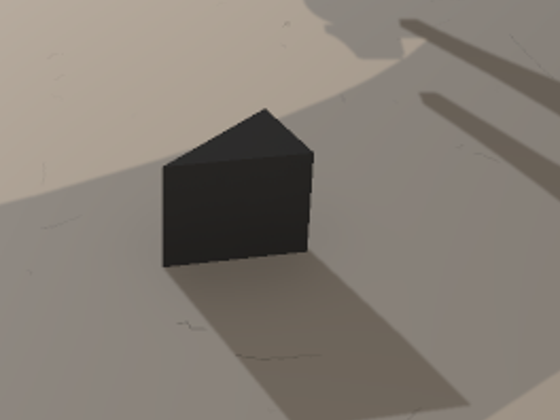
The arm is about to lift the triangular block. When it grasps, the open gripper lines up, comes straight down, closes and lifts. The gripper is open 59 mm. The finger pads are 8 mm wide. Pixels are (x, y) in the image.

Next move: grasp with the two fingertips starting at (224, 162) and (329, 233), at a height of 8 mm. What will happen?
A finger catches its edge, and pushes it aside.
